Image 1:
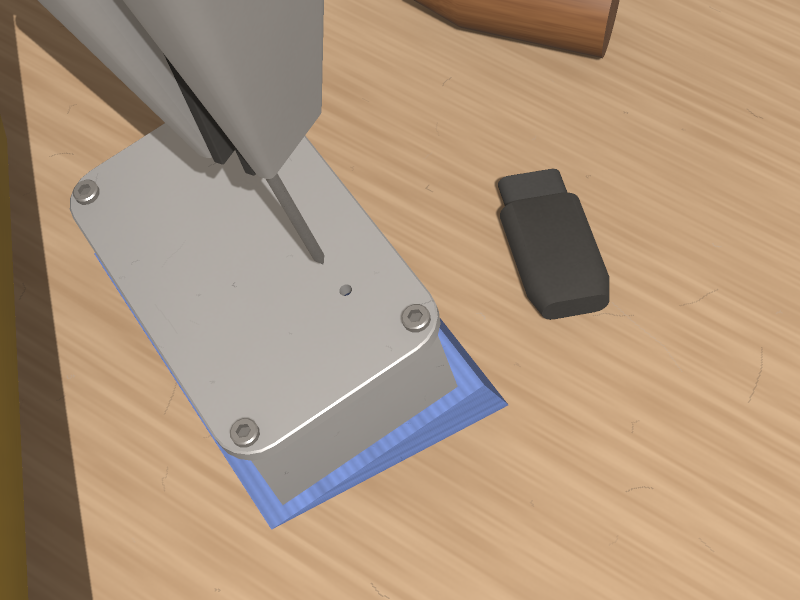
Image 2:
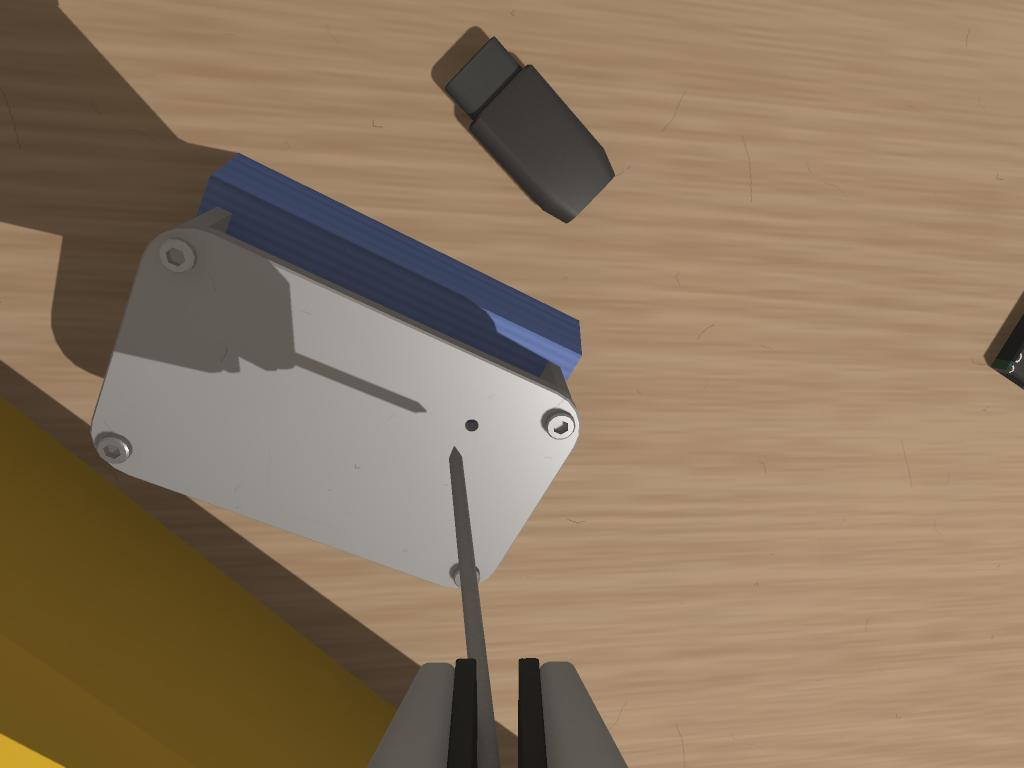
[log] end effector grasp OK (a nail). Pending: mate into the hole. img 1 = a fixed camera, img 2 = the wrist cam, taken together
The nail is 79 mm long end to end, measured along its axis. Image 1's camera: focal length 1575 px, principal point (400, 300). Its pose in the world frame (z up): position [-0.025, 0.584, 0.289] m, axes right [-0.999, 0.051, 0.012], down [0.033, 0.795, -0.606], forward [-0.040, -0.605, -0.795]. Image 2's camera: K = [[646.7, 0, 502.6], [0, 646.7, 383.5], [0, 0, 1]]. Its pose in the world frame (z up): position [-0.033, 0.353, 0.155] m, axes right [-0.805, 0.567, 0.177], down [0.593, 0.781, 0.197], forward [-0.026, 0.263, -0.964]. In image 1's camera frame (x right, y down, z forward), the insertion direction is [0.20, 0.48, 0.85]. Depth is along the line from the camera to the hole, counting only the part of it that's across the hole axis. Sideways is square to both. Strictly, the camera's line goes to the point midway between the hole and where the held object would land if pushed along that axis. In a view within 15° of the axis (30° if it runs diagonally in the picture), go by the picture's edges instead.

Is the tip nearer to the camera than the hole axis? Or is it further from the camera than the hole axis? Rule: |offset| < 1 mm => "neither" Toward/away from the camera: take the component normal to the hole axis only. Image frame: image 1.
further
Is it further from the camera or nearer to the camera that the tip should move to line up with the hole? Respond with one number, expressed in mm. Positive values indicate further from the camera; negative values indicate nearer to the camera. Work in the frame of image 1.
-2.7
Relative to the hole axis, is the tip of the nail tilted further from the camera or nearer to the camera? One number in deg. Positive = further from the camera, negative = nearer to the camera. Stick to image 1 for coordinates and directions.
6
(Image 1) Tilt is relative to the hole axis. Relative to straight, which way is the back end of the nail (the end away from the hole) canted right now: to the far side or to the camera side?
Camera side
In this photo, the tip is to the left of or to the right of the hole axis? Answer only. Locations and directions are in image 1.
left
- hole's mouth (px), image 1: (345, 290)
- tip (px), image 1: (322, 263)
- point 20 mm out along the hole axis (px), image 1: (321, 239)
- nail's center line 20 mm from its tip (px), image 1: (297, 220)
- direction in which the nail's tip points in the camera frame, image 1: [0.19, 0.38, 0.90]
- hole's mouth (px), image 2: (471, 425)
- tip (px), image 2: (454, 447)
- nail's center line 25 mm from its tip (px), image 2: (465, 546)
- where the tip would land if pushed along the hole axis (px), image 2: (454, 425)
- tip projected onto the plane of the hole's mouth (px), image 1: (332, 284)
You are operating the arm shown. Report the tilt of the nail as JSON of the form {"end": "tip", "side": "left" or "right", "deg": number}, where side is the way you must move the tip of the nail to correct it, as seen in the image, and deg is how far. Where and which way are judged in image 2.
{"end": "tip", "side": "right", "deg": 4}
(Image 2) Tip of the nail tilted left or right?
Left
